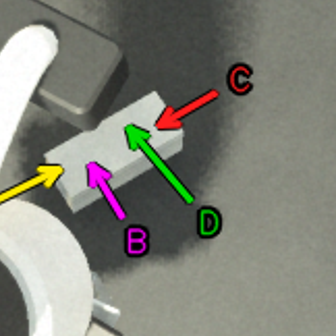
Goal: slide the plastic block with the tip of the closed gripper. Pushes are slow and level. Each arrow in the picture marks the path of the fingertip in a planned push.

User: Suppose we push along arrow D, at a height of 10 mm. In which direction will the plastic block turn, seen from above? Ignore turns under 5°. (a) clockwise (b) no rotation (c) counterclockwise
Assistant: c
